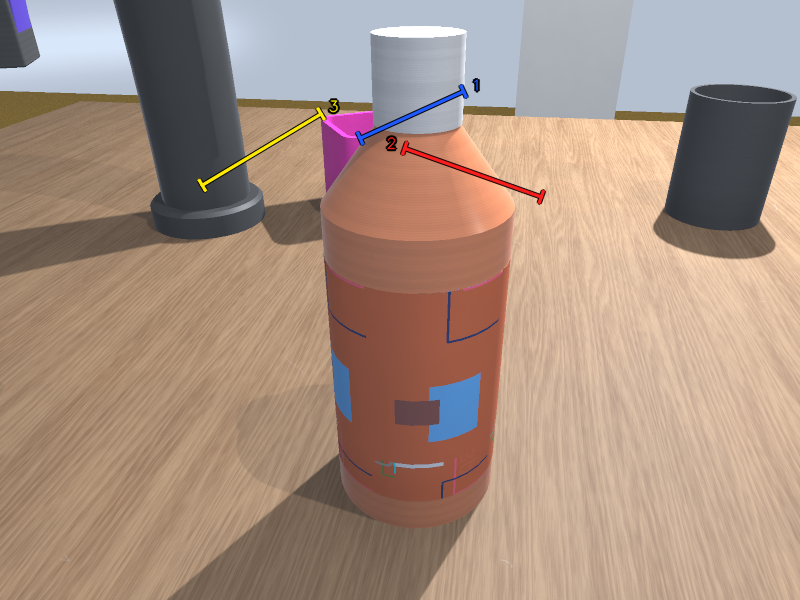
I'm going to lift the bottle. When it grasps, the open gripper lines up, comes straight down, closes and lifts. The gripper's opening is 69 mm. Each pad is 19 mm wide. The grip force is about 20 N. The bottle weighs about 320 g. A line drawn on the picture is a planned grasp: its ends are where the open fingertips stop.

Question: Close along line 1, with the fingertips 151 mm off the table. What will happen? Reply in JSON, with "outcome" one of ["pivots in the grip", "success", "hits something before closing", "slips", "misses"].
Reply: {"outcome": "success"}
